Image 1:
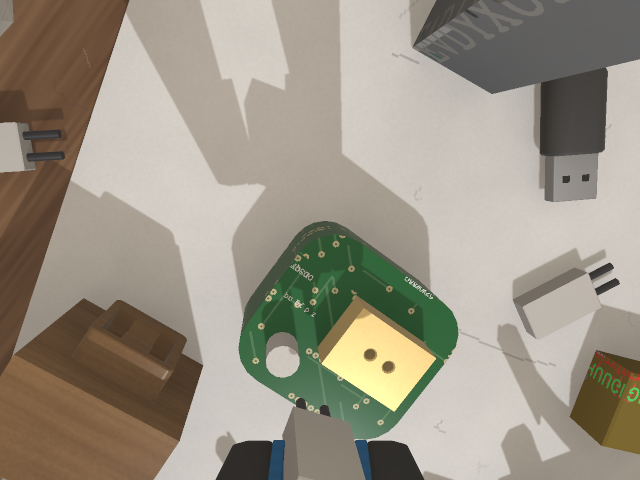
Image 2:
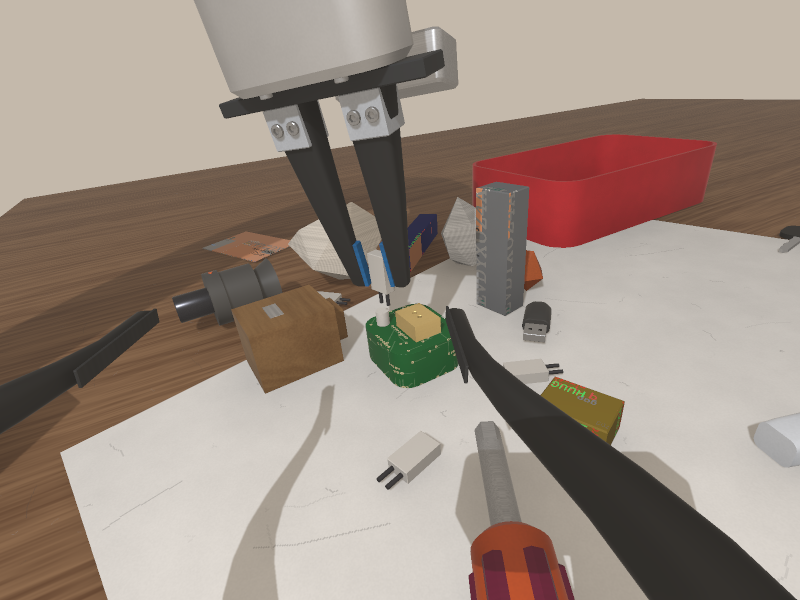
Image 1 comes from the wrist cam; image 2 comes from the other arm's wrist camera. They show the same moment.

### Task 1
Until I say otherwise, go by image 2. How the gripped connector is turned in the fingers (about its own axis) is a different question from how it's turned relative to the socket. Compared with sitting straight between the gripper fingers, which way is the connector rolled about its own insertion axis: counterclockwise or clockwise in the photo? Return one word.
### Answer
clockwise
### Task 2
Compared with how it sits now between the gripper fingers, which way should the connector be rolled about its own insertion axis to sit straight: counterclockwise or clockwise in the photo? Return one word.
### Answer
counterclockwise
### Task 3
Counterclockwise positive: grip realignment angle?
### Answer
+20°
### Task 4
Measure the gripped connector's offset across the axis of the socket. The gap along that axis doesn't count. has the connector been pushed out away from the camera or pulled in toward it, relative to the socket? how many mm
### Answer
pushed out away from the camera, 1.6 mm
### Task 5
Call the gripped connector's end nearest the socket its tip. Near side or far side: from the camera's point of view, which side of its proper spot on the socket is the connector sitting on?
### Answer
Far side
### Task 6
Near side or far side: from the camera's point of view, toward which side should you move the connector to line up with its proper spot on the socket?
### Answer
Near side
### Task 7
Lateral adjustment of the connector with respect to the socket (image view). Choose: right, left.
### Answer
Right
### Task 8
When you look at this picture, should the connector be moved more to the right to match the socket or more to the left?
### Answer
right
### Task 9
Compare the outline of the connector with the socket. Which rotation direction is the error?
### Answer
Counterclockwise
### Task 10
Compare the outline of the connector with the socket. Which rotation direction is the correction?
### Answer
Clockwise
